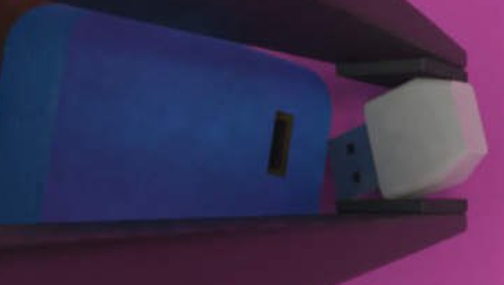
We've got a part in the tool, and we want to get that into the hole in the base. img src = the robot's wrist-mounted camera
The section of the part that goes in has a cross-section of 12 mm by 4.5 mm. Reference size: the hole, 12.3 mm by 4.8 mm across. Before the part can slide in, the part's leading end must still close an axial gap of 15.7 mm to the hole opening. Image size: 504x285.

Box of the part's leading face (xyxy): [324, 140, 356, 205]
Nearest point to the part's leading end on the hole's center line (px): (342, 148)
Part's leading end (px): (340, 173)
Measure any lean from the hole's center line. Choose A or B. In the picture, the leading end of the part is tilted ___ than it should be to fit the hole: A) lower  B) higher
A
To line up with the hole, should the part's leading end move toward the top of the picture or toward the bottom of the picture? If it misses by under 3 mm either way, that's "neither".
Up
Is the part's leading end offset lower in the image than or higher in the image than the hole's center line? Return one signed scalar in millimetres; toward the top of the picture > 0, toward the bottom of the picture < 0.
-4.5
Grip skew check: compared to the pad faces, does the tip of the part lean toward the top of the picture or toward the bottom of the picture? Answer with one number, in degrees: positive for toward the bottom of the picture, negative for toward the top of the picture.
16
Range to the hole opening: 16.3 cm
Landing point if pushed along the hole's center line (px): (279, 167)
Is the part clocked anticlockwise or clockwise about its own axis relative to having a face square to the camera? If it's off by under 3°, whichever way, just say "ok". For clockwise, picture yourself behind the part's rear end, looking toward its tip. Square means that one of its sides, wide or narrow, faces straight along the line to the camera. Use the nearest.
Clockwise
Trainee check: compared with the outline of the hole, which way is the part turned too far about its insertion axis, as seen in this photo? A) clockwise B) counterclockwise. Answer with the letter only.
B
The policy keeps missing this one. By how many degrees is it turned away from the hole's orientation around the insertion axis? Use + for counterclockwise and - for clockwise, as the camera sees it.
6°
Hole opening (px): (280, 144)
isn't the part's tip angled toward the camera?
no
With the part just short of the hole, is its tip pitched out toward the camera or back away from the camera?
Back away from the camera
